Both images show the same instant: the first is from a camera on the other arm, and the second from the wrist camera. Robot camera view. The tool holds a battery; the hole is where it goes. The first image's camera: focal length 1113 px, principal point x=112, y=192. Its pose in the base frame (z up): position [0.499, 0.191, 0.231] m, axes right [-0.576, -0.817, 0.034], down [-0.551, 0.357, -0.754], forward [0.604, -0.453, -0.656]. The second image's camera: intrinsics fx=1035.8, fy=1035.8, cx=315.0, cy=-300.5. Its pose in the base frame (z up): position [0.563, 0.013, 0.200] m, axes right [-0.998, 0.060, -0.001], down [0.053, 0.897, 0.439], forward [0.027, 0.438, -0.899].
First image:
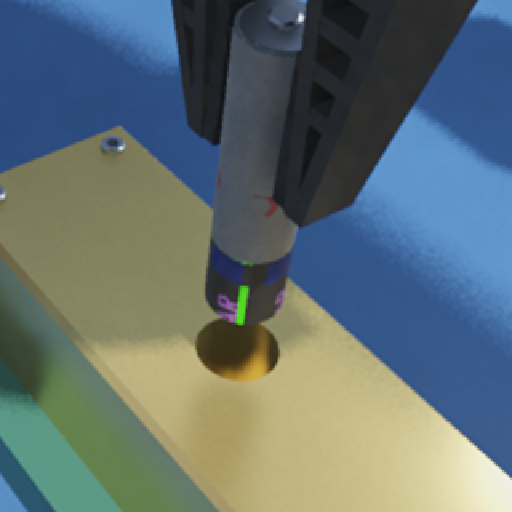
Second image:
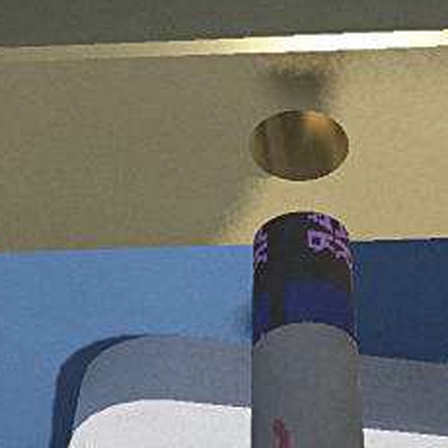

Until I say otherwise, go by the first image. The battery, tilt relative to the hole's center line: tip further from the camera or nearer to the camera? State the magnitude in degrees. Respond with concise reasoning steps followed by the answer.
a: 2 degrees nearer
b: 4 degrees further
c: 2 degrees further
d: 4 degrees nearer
Tip at x=243, y=295
30 mm back along its center line: x=269, y=124
If it were straight, that would be at x=272, y=114
The difference has a component of 9.7 px nearer to the camera
At about 5.22 px/mm, that's 9.7 / 5.22 = 1.9 mm
Its tail end leans asin(1.9 / 30) = 4° that way, so its tip points further from the camera
So: b
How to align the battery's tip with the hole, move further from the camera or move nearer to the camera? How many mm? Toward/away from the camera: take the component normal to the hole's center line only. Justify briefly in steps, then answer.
The first image: tip at x=243, y=295, hole at x=237, y=348
The second image: tip at x=301, y=239, hole at x=299, y=146
Let g be the gap along the axis, d the offset away from the first image's camera, and s the offset to the right in the first image
s ≈ -0.3 mm
In the first image it looks 7.0 mm out along the axis: 0.67 g + 0.75 d = 7.0
In the second image it looks 9.3 mm out along the axis: 0.76 g - 0.44 d - 0.48 s = 9.3
Solving: g = 11.5 mm, d = -0.9 mm
So: further, 0.9 mm
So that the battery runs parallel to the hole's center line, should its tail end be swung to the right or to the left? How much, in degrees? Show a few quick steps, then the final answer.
Tip at x=243, y=295
30 mm back along its center line: x=269, y=124
If it were straight, that would be at x=272, y=114
The difference has a component of 2.0 px to the left
At about 8.81 px/mm, that's 2.0 / 8.81 = 0.2 mm
Its tail end leans asin(0.2 / 30) = 0° that way
So: 0 degrees
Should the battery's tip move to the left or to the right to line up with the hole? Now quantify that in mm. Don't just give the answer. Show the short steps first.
Tip at x=243, y=295, hole at x=237, y=348
Gap along the axis ≈ 11.5 mm
Pushed straight in, it lands at x=234, y=352
Its miss has a component of 2.3 px to the left
Scale that way ≈ 7.22 px/mm
Offset = 2.3 / 7.22 = 0.3 mm
So: right, 0.3 mm
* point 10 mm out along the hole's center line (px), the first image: x=245, y=298
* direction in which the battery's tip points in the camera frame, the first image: [-0.01, 0.71, 0.70]
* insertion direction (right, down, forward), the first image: [-0.03, 0.75, 0.66]
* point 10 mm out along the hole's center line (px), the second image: x=297, y=221
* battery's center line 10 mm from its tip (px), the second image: x=304, y=332
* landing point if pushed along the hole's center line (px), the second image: x=302, y=151
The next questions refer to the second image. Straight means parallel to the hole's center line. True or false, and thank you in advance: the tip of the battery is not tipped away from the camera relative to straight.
True
